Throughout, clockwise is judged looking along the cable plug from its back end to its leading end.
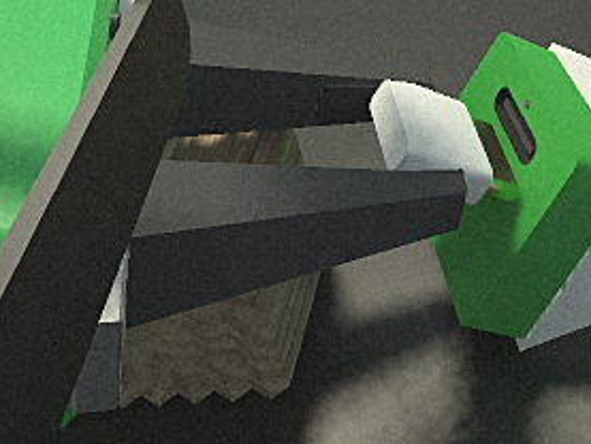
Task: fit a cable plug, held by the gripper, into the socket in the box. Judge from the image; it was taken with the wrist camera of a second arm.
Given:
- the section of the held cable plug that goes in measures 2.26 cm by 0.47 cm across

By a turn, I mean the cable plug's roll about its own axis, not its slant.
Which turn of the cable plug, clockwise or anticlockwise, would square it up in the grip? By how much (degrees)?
0°
